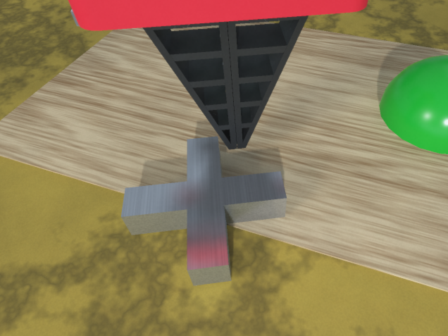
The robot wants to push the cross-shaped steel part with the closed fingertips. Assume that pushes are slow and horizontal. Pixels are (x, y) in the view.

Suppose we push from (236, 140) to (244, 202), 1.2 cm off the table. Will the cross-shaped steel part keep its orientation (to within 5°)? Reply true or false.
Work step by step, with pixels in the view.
In the view, it goes mostly down.
The center of mass is at (207, 202). Projected to the push's height, it's at (206, 198).
The push's line passes right of the center of mass.
Pushing down, right of the center of mass, turns it clockwise.
Answer: false
